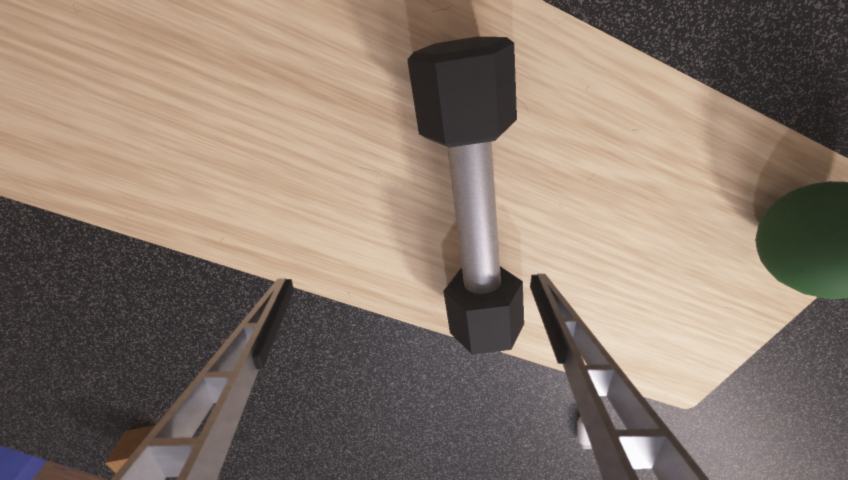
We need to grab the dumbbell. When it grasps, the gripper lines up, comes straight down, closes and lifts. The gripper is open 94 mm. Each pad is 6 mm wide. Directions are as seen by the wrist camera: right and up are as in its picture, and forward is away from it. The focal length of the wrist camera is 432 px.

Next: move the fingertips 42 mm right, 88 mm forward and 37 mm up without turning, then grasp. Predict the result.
It's held firmly, and lifts cleanly.

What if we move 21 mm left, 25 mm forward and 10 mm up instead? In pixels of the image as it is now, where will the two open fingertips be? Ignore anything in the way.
(264, 257) and (470, 253)

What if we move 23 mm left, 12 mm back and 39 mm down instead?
(222, 393) and (476, 388)

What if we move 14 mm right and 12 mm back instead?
(321, 288) and (577, 283)

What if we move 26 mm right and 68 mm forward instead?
(377, 271) and (546, 268)
